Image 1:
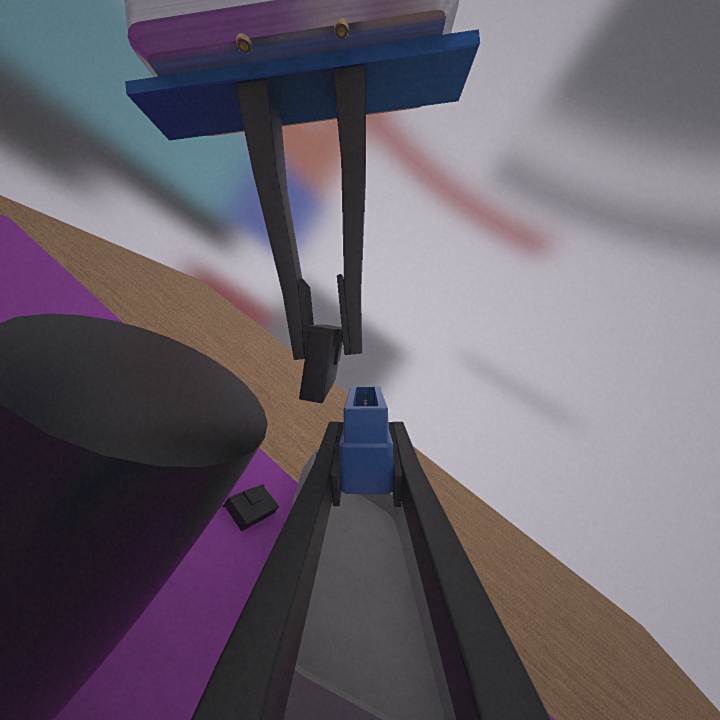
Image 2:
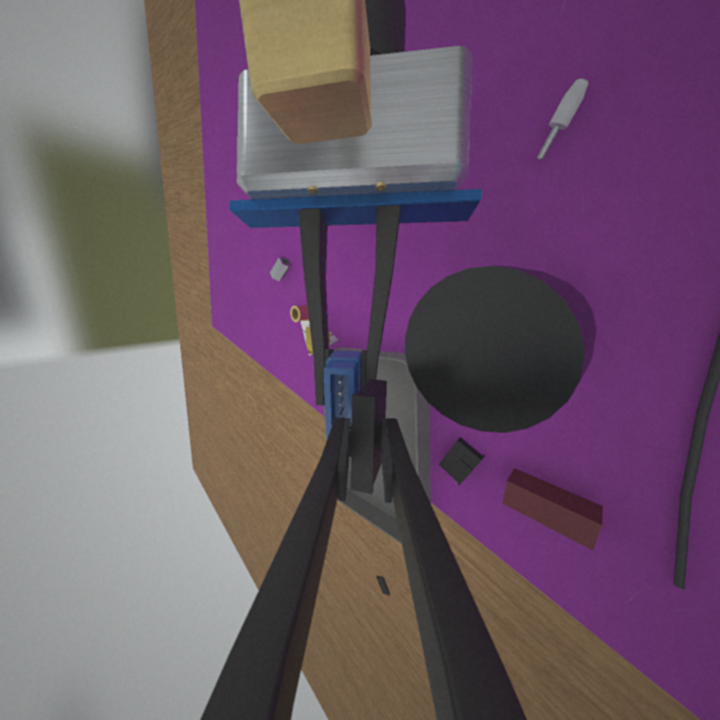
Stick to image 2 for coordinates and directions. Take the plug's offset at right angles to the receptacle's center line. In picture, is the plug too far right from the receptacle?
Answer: Yes
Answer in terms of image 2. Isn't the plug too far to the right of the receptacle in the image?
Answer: Yes
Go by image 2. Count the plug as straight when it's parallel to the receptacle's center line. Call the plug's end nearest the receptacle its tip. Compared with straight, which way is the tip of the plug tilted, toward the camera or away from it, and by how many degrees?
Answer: Away from the camera, 2°
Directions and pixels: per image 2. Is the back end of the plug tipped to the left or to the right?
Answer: left
